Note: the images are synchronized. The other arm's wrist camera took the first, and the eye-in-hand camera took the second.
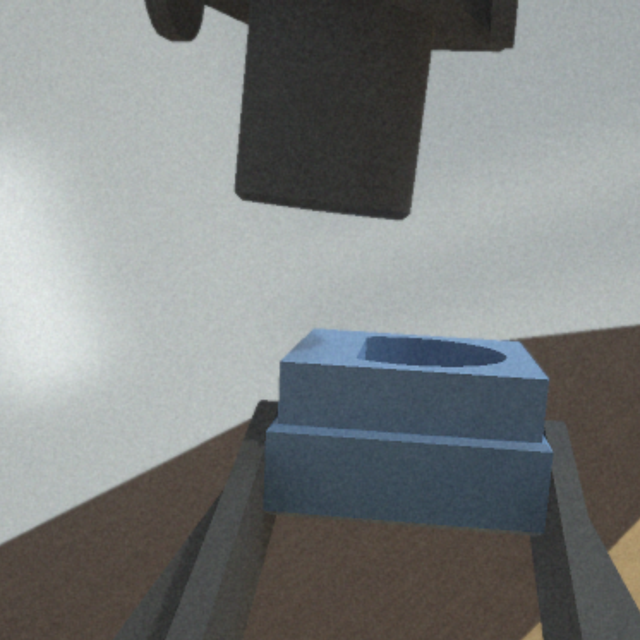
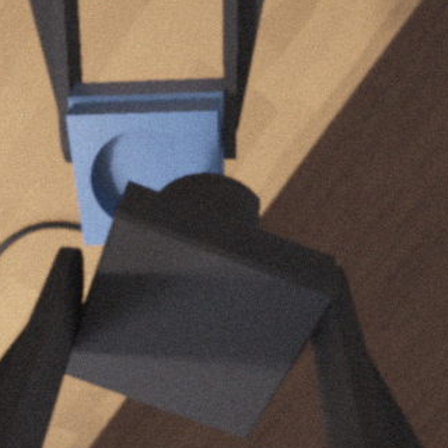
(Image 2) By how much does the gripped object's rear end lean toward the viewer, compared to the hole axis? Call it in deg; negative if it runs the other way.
-2

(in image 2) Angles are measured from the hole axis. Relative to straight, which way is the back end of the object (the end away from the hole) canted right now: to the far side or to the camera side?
Far side

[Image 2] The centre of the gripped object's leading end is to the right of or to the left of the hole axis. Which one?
Right

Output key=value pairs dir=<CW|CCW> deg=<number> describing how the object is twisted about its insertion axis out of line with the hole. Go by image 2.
dir=CW deg=22

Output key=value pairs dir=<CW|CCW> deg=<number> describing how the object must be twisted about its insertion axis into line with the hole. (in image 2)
dir=CCW deg=22

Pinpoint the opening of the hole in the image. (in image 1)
[414, 350]

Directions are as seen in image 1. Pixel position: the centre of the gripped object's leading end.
[319, 210]

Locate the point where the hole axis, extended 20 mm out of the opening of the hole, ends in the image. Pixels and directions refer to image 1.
[423, 230]

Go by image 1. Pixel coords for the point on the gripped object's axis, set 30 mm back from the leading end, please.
[339, 19]

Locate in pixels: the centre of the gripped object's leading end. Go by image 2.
[207, 226]

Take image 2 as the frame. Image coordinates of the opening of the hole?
[146, 182]

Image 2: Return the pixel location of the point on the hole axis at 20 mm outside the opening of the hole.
[137, 217]

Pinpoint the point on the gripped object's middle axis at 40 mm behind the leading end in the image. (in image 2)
[189, 327]

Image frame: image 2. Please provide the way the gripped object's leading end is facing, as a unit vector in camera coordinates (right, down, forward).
[0.15, -0.55, 0.82]

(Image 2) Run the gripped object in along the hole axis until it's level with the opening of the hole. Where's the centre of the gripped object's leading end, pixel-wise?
[210, 186]

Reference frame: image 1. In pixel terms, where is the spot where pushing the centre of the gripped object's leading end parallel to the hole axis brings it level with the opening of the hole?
[313, 342]
